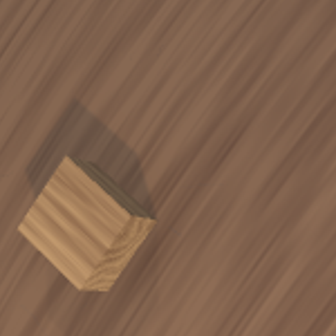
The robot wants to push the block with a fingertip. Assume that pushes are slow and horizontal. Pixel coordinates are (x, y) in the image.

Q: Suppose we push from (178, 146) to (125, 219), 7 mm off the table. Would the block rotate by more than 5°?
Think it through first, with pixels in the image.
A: In the image, it goes mostly down.
The center of mass is at (86, 224).
The push's line passes right of the center of mass.
Pushing down, right of the center of mass, turns it clockwise.
Answer: Yes.
